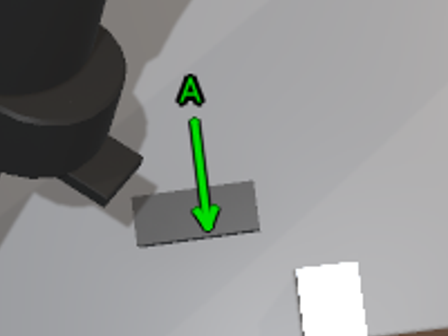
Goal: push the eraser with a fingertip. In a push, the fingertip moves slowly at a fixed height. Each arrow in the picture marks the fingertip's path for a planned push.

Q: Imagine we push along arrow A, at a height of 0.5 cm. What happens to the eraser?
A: It slides, and turns clockwise by about 35° (seen from above).
